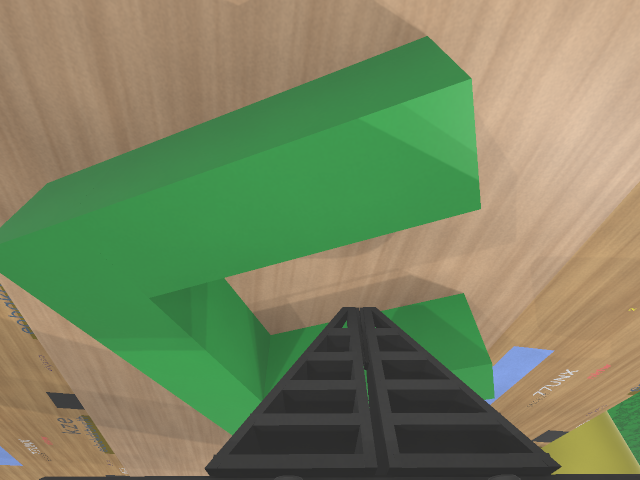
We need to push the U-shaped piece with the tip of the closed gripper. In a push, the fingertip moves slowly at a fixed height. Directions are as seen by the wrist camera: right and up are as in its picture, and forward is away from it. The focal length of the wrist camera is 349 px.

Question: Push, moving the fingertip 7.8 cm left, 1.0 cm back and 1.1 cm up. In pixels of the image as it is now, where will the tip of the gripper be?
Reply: [79, 279]

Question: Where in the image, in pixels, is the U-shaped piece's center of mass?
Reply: [272, 310]

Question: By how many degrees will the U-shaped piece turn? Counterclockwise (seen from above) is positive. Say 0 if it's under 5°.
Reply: 11
